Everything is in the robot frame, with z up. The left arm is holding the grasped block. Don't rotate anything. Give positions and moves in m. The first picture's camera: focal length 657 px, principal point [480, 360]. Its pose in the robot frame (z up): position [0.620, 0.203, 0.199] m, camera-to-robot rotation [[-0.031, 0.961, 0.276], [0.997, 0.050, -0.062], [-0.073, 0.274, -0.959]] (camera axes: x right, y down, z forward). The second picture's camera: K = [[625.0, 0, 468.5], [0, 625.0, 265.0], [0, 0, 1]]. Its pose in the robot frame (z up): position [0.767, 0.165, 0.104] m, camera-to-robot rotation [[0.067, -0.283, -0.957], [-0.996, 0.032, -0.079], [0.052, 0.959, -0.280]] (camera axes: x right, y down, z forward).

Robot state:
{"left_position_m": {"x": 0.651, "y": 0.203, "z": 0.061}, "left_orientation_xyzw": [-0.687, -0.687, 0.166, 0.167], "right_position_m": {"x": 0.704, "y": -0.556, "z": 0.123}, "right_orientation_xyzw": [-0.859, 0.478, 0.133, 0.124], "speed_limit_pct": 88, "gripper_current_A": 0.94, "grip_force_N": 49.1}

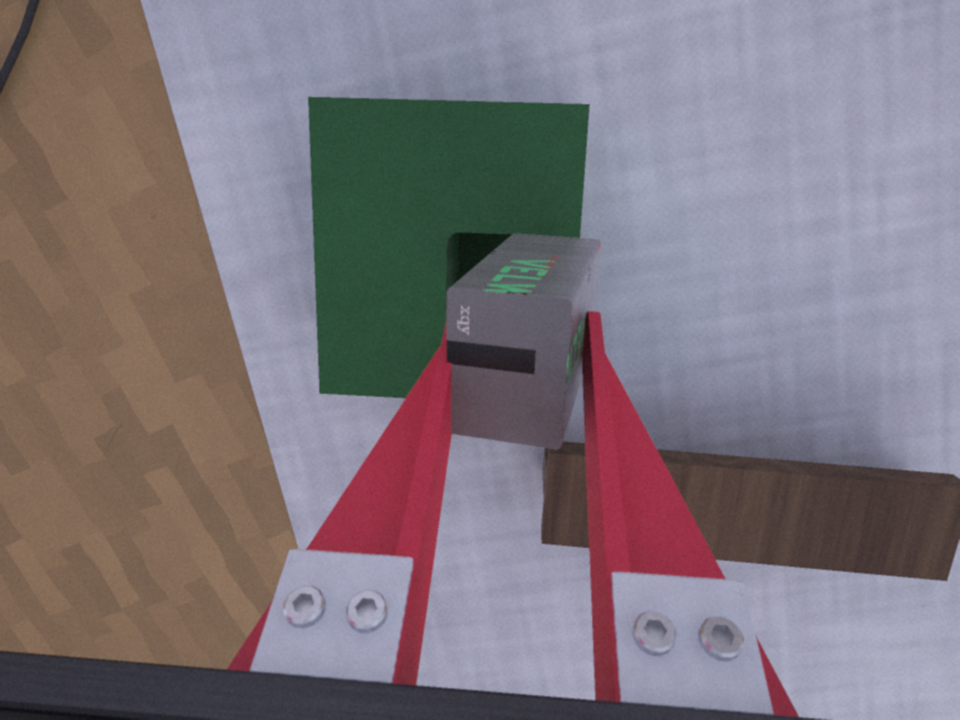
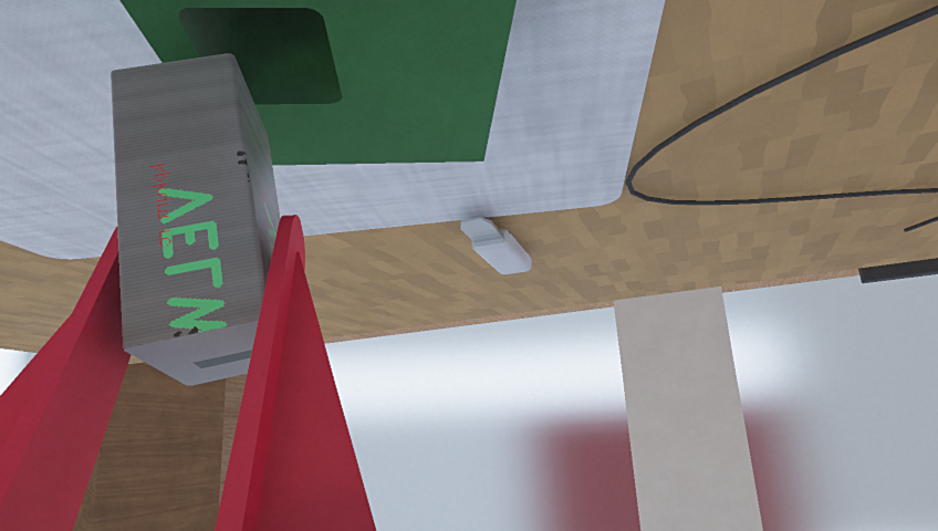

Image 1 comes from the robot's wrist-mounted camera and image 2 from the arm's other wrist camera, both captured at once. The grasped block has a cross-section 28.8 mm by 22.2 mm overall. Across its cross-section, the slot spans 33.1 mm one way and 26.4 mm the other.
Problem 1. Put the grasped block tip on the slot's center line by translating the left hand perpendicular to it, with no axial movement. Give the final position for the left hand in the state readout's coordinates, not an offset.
{"x": 0.654, "y": 0.188, "z": 0.061}

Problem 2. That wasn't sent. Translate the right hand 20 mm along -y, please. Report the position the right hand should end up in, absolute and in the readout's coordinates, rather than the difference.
{"x": 0.704, "y": -0.576, "z": 0.123}
